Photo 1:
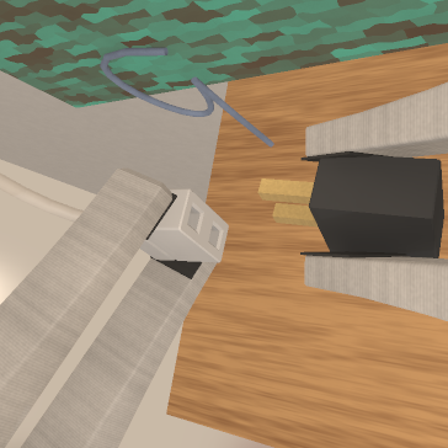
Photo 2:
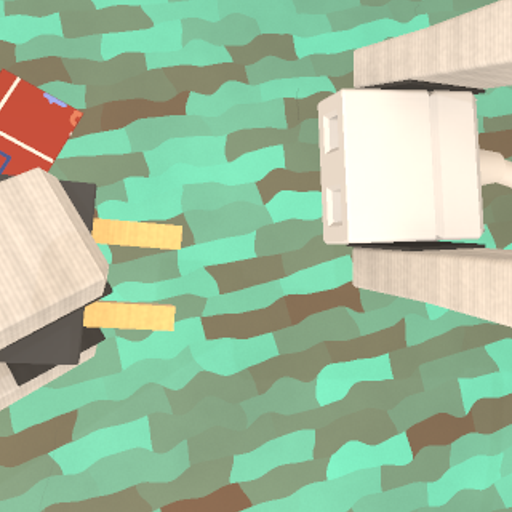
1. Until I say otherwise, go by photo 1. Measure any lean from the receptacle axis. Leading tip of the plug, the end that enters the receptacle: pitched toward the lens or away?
Toward the lens

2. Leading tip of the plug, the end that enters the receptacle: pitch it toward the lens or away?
Away

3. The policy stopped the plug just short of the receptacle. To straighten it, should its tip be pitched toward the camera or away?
Its tip should be pitched away from the camera.

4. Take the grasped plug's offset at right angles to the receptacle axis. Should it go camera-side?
No.

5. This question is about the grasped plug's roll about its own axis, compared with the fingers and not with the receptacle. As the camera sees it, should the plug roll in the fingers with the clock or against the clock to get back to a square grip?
against the clock

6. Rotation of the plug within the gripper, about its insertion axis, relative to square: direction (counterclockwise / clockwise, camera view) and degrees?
clockwise, 25°

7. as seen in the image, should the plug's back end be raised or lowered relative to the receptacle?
it should be raised.

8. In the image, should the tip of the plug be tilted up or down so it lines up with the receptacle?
down

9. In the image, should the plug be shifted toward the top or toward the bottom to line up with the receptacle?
Toward the bottom

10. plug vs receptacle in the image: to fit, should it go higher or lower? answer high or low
low

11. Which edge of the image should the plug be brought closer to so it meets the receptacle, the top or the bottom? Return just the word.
bottom
